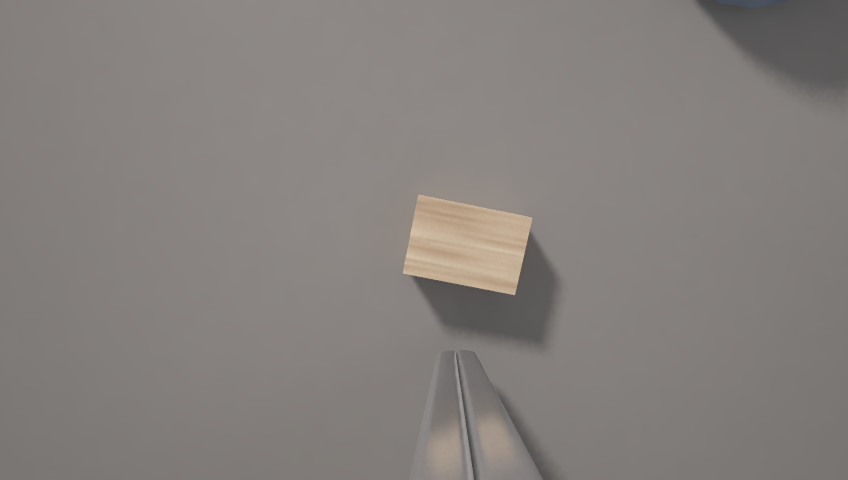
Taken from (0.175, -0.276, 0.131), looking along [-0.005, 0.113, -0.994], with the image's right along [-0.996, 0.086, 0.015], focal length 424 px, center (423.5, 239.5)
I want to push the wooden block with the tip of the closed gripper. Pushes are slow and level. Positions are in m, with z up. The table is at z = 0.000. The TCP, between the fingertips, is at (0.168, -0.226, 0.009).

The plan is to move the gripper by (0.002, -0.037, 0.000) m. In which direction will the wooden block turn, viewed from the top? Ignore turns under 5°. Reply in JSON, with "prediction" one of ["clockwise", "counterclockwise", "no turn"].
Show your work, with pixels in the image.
The push goes from (455, 357) to (437, 235).
In the image, it goes mostly up.
The center of mass is at (464, 242).
The push's line passes left of the center of mass.
Pushing up, left of the center of mass, turns it clockwise.
Answer: {"prediction": "clockwise"}
